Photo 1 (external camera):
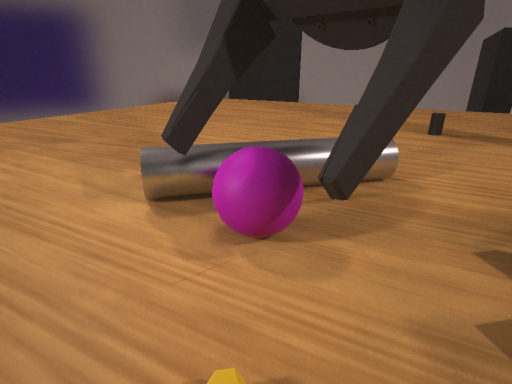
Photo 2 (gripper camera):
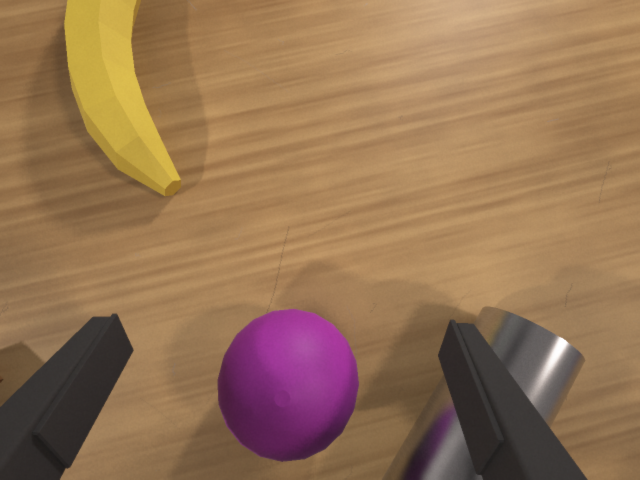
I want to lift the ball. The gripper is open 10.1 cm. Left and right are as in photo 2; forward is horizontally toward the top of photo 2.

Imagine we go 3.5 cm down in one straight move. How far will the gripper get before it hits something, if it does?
About 2.5 cm
